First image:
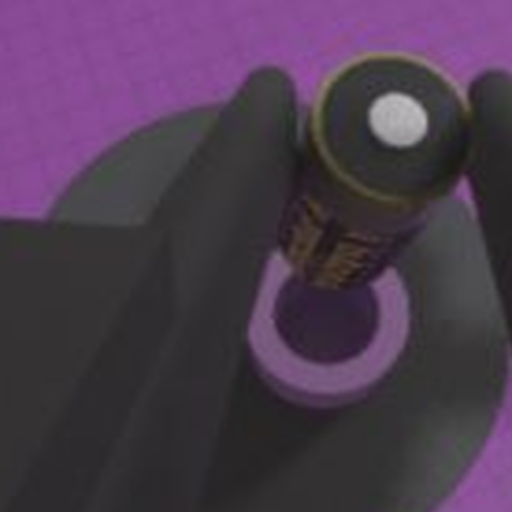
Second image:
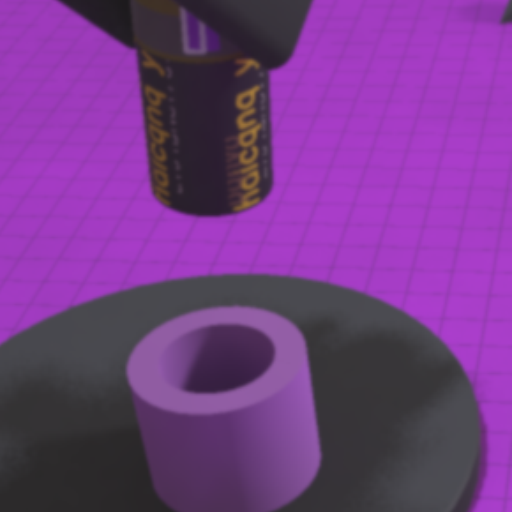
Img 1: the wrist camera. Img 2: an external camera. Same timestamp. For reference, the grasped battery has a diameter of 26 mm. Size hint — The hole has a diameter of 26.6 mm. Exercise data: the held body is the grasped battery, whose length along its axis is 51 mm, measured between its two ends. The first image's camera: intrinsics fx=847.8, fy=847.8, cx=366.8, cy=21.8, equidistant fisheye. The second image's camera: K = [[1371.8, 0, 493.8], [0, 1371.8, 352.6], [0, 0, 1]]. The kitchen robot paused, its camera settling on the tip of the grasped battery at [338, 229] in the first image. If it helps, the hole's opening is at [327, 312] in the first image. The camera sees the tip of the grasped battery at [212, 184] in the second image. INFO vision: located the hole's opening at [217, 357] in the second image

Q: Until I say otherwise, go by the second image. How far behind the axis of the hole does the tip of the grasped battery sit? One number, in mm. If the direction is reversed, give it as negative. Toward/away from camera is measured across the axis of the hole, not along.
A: 5
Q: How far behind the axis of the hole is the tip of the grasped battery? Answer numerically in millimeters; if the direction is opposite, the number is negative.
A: 5
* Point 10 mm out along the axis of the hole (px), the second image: [210, 322]
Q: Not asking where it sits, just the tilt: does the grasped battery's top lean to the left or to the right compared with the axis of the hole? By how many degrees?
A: Right, 5°
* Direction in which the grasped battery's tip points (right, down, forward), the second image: [-0.07, 0.76, 0.64]
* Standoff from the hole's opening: 42 mm
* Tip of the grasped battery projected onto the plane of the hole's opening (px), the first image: [327, 282]
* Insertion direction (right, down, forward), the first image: [-0.09, 0.54, 0.84]
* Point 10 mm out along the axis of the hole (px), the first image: [329, 303]
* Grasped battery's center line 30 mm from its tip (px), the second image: [203, 58]
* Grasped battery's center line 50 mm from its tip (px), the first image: [396, 123]
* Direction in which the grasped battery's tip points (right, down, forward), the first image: [-0.21, 0.53, 0.82]
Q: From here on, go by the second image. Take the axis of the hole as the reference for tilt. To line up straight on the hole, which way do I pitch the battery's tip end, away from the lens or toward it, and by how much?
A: Toward the lens, 4°
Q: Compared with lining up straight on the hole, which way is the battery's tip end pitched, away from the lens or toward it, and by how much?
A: Away from the lens, 4°
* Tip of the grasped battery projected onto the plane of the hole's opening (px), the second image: [239, 339]
